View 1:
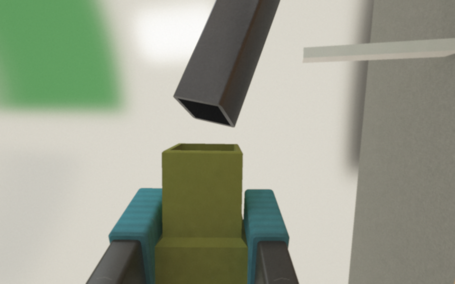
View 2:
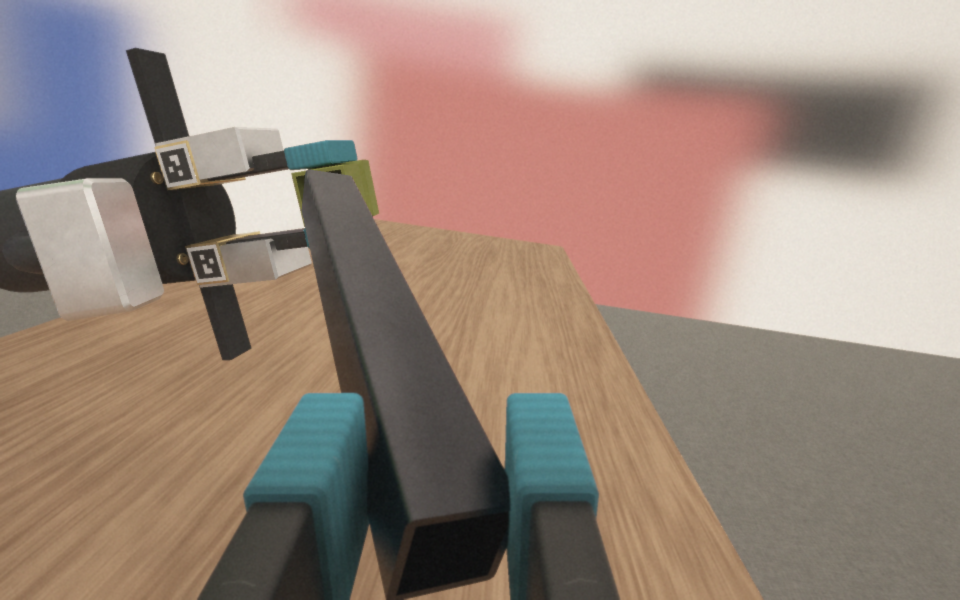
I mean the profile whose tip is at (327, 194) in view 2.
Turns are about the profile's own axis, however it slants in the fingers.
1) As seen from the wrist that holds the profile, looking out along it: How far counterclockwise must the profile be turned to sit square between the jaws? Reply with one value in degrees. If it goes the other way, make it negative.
15
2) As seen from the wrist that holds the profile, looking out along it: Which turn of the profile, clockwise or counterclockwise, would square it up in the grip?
Counterclockwise
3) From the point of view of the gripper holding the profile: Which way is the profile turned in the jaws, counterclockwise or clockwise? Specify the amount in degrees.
15° clockwise
